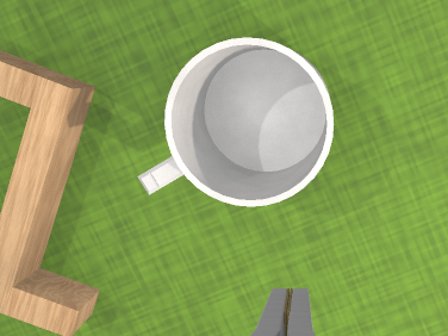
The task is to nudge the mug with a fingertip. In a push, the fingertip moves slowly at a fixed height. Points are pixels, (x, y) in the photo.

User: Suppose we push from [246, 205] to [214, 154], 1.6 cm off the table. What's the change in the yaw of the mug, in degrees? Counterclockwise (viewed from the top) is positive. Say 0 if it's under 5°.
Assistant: -17

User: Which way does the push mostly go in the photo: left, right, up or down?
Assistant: up
